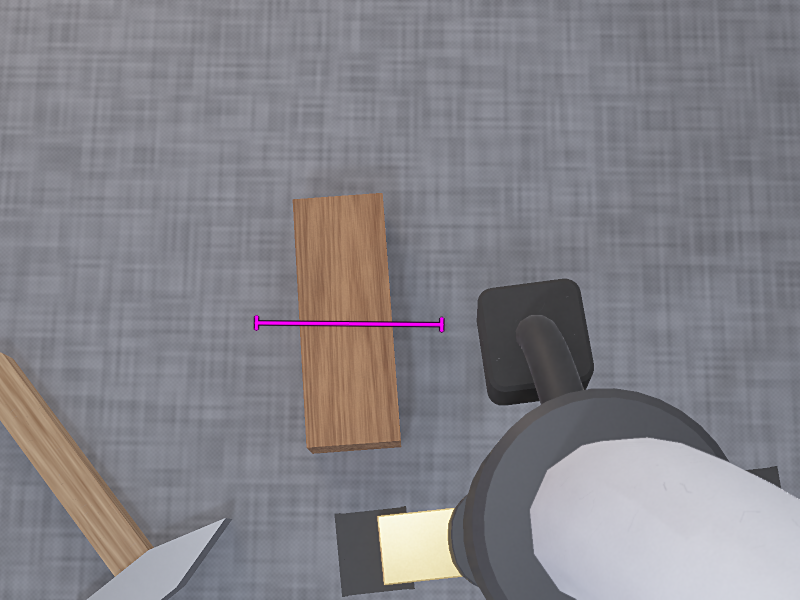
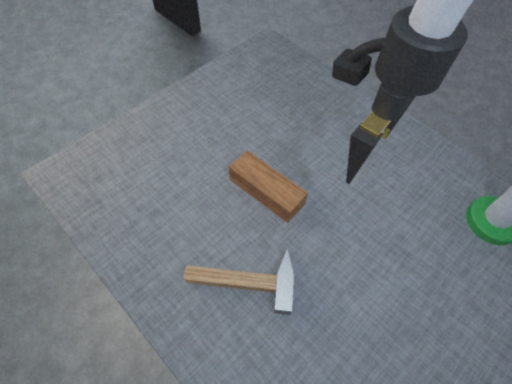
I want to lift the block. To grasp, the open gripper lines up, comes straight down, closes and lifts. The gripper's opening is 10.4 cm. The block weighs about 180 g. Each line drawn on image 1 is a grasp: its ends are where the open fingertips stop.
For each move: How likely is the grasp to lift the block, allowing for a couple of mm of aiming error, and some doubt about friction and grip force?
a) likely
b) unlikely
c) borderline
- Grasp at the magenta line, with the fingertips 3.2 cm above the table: a
